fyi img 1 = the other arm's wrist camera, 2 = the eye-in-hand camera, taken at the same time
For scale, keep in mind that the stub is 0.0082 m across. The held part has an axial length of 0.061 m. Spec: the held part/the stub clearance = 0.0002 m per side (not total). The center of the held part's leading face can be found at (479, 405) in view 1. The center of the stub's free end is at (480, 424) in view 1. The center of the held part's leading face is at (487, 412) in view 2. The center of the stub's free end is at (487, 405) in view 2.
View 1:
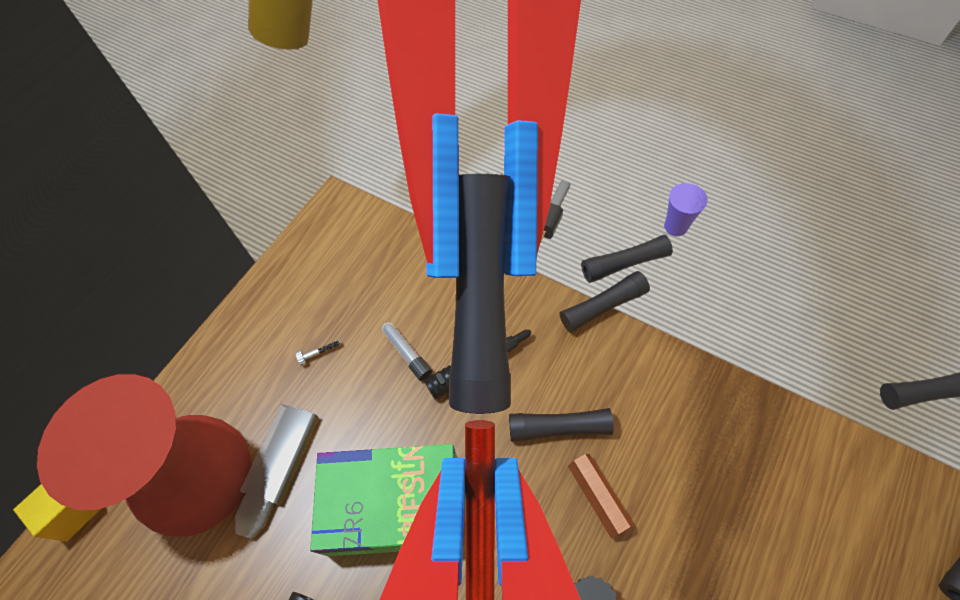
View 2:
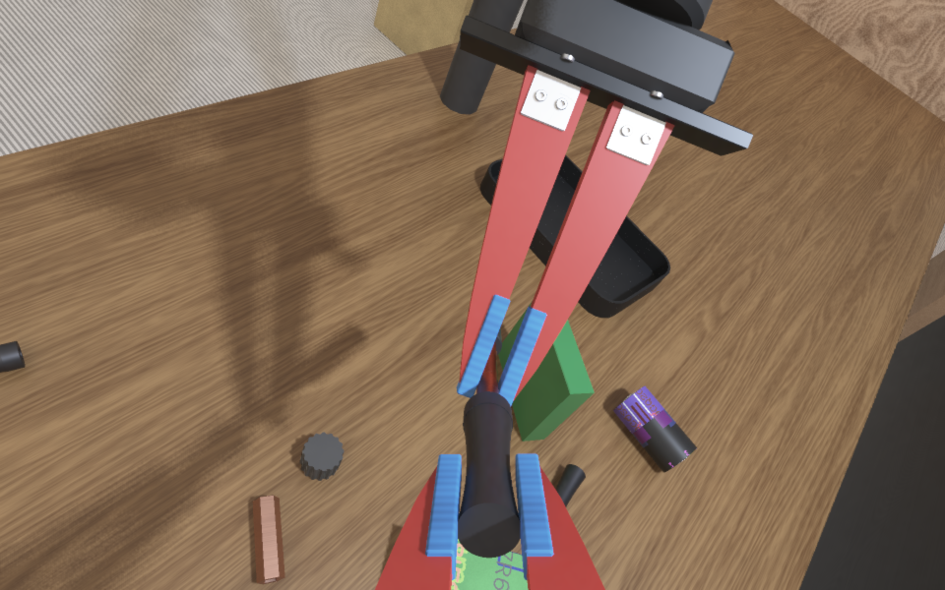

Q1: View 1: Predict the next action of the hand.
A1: It's lined up and straight, so guide it straight on.
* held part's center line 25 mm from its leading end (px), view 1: (479, 313)
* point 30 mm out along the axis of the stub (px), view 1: (480, 315)
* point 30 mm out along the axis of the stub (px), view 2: (488, 451)
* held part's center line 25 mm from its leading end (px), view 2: (488, 451)
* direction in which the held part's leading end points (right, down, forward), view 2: [0.02, -0.28, 0.96]
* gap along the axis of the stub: 5.3 mm
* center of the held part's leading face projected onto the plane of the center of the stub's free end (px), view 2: (487, 405)
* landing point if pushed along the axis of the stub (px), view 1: (479, 424)
